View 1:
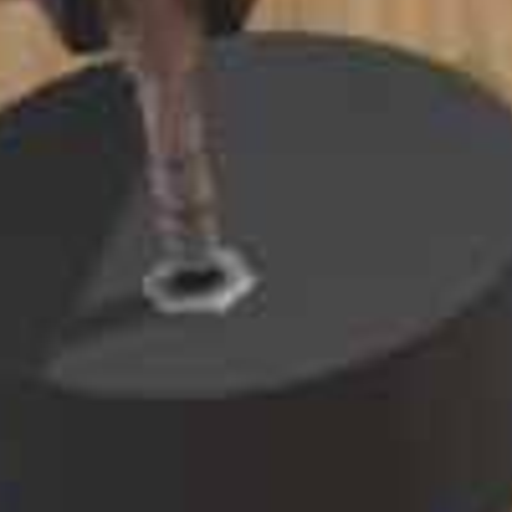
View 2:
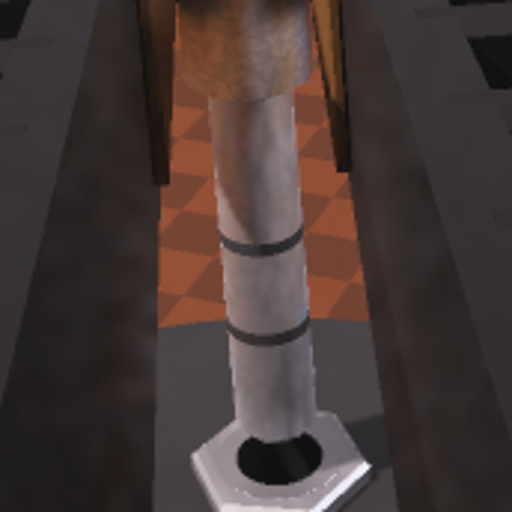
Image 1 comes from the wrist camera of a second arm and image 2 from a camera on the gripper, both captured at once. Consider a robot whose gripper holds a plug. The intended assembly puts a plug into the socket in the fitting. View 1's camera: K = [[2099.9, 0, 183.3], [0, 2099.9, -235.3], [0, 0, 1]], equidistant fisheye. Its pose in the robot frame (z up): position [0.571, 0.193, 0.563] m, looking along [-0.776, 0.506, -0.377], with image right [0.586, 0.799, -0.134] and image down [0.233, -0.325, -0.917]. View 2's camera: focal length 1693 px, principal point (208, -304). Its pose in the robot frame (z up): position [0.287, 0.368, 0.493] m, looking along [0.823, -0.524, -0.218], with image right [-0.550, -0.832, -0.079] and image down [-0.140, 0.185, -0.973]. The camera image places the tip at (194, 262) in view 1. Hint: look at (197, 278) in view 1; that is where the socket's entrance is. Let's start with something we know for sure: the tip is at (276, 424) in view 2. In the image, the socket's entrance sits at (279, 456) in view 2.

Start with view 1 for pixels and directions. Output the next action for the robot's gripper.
It's lined up and straight, so push it straight in.
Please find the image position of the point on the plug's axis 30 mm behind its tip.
(161, 59)
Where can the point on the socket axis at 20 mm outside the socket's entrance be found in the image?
(175, 147)
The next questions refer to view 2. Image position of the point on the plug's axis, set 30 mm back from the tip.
(248, 70)
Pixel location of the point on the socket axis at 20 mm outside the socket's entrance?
(261, 226)
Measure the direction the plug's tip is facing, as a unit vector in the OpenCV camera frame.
[0.08, 0.97, 0.22]
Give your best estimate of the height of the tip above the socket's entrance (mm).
2.7 mm
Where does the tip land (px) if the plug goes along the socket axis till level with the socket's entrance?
(279, 454)
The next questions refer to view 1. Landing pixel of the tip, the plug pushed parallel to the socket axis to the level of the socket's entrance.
(197, 279)
